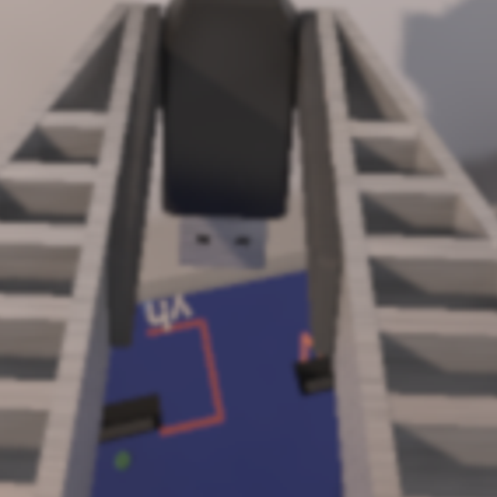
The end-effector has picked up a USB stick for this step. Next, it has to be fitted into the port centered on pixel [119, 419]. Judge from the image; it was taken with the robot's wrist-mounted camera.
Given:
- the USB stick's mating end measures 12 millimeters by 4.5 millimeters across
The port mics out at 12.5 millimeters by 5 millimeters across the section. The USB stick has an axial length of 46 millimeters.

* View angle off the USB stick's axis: 35.9°
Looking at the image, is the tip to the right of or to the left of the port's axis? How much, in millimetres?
Right, 15 mm
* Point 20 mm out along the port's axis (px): (116, 321)
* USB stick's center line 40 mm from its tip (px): (231, 28)
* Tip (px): (222, 253)
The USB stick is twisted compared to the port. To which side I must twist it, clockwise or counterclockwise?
Counterclockwise
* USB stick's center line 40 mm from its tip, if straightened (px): (228, 19)
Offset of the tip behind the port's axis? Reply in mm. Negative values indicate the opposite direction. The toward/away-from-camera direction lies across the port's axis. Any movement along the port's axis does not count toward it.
4
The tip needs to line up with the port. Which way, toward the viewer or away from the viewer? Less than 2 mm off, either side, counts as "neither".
Toward
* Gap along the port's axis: 27 mm
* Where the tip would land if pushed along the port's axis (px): (218, 386)
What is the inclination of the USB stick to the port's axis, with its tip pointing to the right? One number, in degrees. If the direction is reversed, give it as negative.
-0.3
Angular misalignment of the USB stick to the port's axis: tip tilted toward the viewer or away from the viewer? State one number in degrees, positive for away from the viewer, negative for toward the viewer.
2.3
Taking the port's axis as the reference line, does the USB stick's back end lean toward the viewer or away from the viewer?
Toward
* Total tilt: 2.3°
